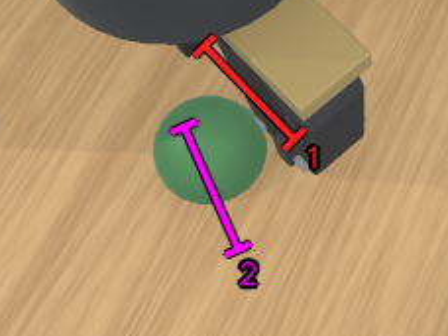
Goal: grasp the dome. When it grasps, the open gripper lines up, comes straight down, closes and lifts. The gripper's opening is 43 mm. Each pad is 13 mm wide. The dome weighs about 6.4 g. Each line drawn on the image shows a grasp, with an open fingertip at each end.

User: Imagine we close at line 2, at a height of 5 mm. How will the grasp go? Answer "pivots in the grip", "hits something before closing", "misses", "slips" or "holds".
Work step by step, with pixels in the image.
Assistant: Open fingertips: (183, 126) and (238, 249)
Way in: a finger hits the dome at (188, 108).
Answer: hits something before closing
